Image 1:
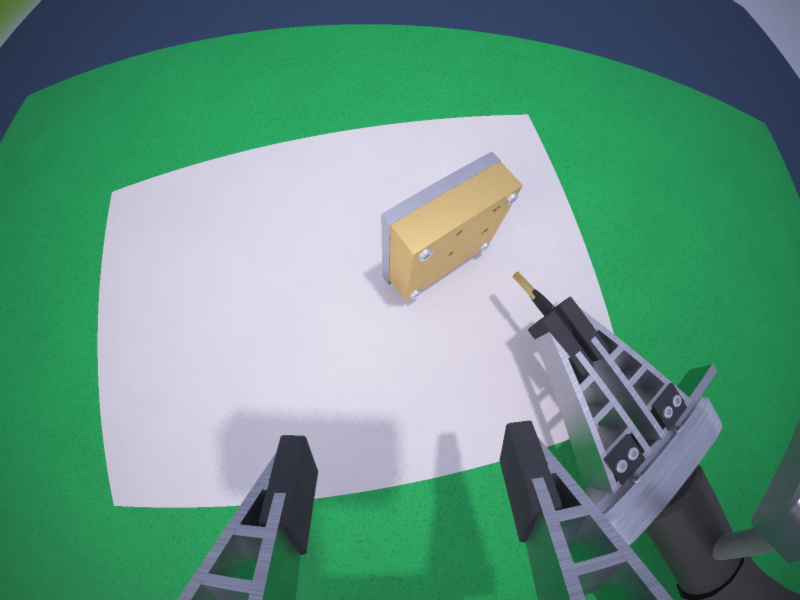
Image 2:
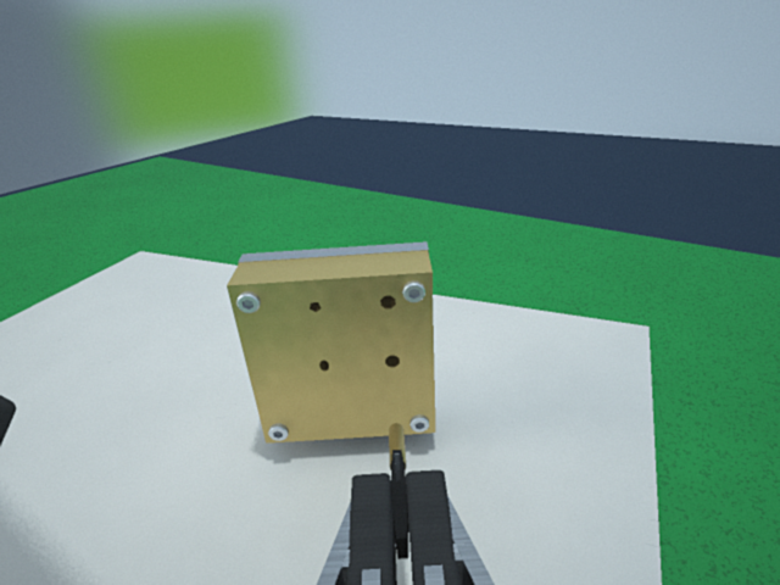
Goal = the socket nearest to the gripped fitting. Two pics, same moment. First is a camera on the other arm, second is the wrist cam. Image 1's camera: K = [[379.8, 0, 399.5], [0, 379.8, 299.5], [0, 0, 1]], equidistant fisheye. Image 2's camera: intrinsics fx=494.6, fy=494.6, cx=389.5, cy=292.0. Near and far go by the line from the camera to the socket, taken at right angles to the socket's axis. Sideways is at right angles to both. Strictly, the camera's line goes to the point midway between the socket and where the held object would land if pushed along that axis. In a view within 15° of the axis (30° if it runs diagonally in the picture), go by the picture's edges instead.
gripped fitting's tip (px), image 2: (396, 429)
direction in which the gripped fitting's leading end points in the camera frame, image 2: [-0.02, -0.34, 0.94]
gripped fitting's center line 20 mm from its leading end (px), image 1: (542, 304)
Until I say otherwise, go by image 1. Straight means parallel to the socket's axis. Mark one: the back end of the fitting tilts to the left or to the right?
right
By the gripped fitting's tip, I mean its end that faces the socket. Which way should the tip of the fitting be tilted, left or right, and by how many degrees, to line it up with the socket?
Right, 4.5 degrees
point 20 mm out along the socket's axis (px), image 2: (394, 404)
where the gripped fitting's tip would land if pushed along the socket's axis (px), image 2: (393, 372)
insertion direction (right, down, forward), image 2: [-0.02, -0.48, 0.88]
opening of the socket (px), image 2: (392, 361)
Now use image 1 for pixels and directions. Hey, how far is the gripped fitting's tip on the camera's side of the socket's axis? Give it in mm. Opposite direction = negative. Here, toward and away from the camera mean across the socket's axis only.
-4
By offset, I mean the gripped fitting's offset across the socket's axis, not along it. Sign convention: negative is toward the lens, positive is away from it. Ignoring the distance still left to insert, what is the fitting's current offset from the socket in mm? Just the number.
4
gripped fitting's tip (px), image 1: (515, 274)
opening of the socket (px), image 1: (485, 231)
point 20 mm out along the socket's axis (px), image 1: (511, 262)
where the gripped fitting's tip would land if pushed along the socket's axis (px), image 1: (483, 234)
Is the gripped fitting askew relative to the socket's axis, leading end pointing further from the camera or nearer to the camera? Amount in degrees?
further, 7.6°
